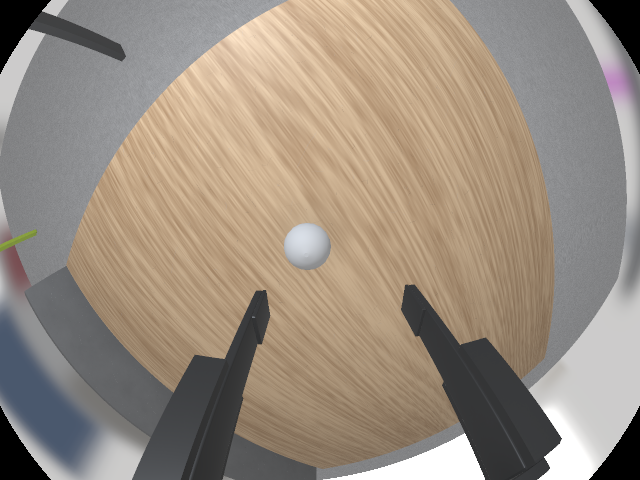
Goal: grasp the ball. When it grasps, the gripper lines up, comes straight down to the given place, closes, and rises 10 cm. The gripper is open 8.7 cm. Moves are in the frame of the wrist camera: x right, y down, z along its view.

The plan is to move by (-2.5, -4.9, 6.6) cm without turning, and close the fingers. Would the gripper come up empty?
Yes.

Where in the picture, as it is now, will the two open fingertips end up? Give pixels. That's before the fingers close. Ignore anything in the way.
(258, 231) and (352, 228)
